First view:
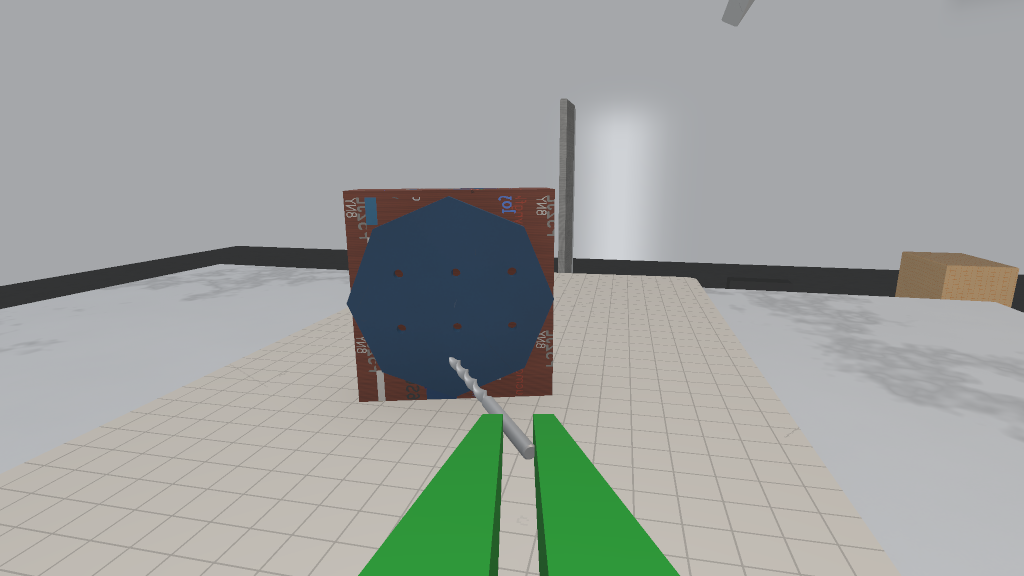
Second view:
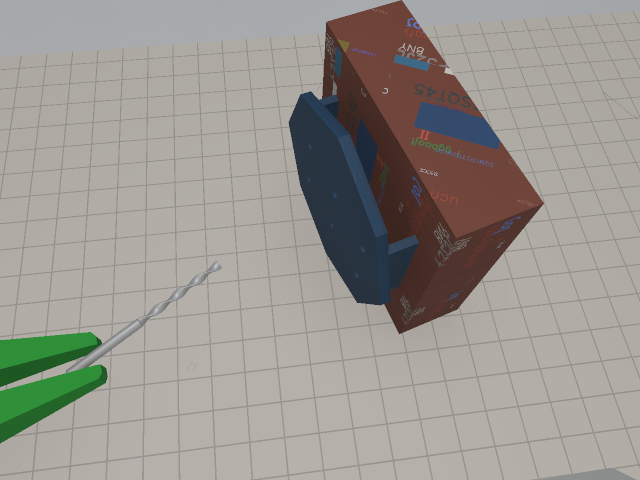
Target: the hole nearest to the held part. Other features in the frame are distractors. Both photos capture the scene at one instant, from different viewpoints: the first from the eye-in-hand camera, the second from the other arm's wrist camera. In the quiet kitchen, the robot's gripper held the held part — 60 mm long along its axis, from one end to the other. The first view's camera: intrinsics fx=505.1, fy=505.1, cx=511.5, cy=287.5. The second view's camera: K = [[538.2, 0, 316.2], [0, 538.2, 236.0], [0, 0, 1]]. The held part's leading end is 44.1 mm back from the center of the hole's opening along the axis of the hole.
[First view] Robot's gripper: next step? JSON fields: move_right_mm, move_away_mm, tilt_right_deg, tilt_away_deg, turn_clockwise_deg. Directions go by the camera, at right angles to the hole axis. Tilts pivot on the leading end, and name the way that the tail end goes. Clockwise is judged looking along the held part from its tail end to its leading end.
{"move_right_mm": -0.2, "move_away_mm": 2.9, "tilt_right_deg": -18, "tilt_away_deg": 4, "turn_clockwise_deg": 0}
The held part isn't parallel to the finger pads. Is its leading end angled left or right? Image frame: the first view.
Left
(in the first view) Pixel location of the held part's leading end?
(453, 360)
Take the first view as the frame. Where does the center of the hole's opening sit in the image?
(457, 327)
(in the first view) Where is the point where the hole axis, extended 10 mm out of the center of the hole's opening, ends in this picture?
(456, 335)
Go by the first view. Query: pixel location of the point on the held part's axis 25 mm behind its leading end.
(477, 390)
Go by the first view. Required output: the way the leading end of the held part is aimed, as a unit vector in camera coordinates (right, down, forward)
[-0.37, -0.19, 0.91]
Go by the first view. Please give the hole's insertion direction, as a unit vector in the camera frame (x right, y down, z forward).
[-0.06, -0.22, 0.97]
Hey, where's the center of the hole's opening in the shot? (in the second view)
(331, 224)
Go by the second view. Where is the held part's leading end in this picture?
(219, 264)
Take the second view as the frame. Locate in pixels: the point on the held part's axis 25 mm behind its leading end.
(160, 307)
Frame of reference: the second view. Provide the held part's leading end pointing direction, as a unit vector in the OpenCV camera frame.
[0.75, -0.58, 0.32]
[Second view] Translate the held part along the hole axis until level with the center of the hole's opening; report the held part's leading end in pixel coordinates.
(332, 222)
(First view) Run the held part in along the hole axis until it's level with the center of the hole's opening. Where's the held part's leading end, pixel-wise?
(458, 320)
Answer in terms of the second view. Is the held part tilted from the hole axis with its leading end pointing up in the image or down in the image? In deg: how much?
16° up
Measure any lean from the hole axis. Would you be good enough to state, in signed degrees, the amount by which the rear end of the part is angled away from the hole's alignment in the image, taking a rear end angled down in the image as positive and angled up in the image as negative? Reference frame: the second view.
+16°
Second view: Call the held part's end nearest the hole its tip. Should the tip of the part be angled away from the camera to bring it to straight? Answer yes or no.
no
